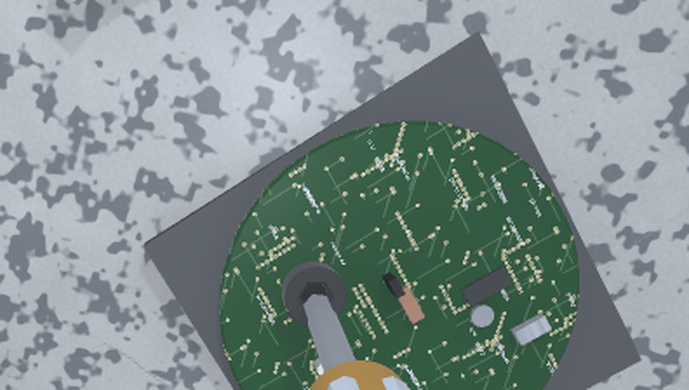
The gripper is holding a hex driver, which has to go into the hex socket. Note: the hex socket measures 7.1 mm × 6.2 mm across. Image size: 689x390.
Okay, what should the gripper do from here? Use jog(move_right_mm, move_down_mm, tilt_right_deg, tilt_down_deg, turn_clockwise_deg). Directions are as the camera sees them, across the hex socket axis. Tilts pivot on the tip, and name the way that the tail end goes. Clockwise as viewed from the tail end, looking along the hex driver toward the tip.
jog(0.0, -1.5, -1, -8, -10)
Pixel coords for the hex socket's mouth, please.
(315, 297)
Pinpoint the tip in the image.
(316, 306)
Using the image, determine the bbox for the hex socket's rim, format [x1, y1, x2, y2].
[301, 284, 330, 310]
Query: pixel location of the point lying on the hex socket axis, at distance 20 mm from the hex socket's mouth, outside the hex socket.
(327, 315)
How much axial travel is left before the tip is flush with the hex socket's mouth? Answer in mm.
Unclear when looking along the axis: roughly 0 to 18 mm. A side view would help.
